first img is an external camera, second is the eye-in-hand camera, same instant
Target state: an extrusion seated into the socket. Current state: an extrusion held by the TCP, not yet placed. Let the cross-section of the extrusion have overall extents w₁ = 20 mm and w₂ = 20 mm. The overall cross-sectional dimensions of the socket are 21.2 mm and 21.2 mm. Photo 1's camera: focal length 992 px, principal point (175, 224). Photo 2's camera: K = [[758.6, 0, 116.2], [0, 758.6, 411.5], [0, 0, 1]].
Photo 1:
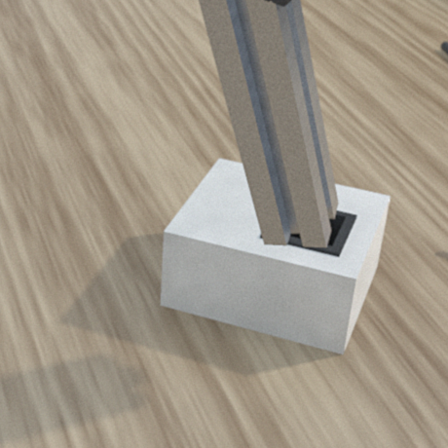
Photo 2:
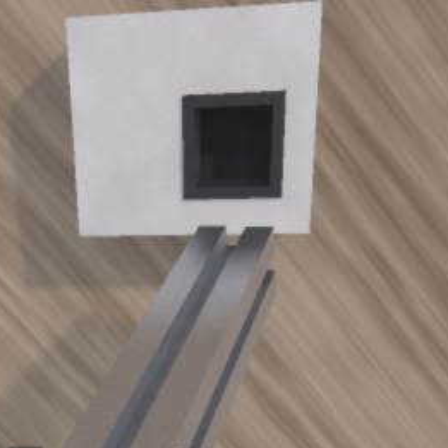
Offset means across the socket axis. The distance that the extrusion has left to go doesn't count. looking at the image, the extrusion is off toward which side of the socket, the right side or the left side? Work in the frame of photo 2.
the right side
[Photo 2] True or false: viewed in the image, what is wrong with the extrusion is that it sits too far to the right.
True
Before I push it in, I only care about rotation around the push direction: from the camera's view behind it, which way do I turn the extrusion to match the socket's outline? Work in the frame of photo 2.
Clockwise
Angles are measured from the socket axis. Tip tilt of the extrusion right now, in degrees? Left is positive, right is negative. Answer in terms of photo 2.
-11°
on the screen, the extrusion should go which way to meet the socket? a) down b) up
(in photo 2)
b
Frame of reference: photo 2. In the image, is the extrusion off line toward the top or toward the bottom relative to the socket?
Toward the bottom
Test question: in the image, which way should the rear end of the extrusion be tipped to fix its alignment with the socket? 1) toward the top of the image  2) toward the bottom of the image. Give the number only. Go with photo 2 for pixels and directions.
1
